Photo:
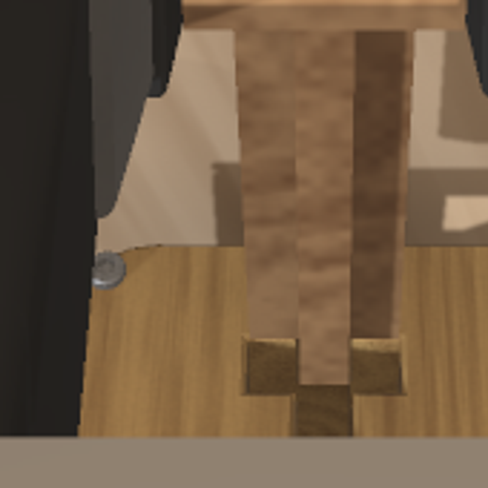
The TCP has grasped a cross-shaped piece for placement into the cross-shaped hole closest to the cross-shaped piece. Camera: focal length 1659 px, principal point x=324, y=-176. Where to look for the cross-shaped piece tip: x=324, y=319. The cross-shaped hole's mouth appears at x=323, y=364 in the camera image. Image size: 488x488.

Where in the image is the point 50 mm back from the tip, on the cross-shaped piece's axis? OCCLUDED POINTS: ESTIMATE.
x=324, y=66
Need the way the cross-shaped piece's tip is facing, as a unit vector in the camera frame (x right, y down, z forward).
[0.00, 0.76, 0.65]
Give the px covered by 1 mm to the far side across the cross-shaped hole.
6.7
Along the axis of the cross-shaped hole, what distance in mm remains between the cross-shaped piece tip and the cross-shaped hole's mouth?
10.0 mm
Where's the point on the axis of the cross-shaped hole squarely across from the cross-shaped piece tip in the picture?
x=324, y=323
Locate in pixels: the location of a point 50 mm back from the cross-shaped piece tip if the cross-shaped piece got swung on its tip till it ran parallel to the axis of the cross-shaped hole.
x=325, y=66
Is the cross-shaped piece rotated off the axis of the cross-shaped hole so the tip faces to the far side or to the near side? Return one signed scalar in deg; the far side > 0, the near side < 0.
0
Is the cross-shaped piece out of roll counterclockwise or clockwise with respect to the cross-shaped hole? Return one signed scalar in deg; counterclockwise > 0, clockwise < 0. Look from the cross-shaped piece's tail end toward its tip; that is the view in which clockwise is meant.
0
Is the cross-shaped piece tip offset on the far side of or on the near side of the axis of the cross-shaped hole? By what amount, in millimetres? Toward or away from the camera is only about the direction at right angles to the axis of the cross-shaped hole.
Far side, 0.6 mm
